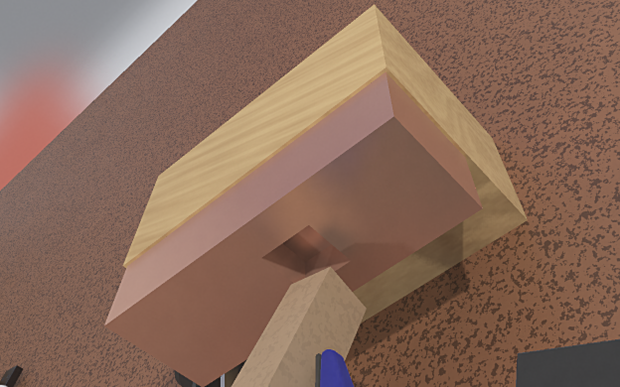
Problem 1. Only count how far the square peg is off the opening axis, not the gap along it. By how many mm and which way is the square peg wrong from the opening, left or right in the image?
5.4 mm right

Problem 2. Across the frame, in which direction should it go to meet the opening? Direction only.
left

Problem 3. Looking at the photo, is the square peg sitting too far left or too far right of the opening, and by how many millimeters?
Too far right, 5.4 mm

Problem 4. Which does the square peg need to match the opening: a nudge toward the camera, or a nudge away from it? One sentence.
It needs a nudge toward the camera.

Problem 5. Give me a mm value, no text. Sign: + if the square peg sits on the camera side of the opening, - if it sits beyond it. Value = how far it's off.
-4.0

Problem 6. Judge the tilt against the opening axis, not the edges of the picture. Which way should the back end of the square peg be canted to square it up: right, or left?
It should be canted right.
